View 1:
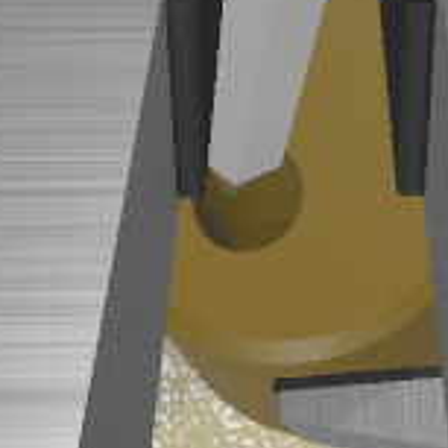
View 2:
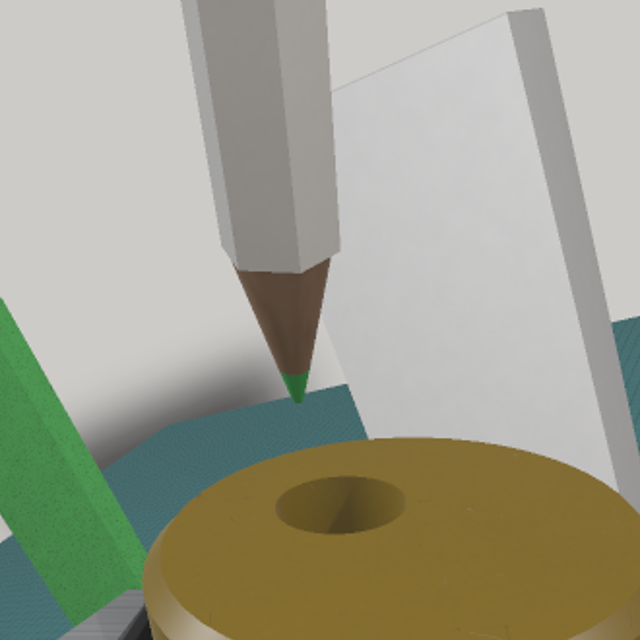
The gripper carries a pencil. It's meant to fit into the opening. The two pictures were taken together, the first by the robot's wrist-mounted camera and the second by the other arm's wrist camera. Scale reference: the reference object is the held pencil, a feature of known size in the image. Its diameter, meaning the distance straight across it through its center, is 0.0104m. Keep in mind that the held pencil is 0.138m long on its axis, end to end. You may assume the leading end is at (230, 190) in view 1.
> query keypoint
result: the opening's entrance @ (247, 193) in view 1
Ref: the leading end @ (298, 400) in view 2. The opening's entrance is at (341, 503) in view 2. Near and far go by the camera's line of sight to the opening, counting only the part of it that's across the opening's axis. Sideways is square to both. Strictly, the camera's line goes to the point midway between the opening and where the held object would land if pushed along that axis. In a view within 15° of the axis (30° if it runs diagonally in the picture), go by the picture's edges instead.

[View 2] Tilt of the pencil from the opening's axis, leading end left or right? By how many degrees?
1° right
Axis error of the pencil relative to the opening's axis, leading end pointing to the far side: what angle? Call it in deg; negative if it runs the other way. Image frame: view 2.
14
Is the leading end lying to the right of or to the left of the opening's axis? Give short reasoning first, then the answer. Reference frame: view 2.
Leading end at (298, 400), opening at (341, 503)
Gap along the axis ≈ 11.3 mm
Pushed straight in, it lands at (307, 503)
Its miss has a component of 33.9 px left
Scale that way ≈ 9.43 px/mm
Offset = 33.9 / 9.43 = 3.6 mm
Final answer: left
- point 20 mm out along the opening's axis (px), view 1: (218, 130)
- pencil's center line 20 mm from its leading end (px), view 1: (244, 117)
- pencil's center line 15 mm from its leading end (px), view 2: (280, 249)
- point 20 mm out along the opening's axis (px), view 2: (328, 309)
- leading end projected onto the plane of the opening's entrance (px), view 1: (246, 223)
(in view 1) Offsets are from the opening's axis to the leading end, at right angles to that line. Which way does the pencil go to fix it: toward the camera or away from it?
Away from the camera, 3.2 mm.
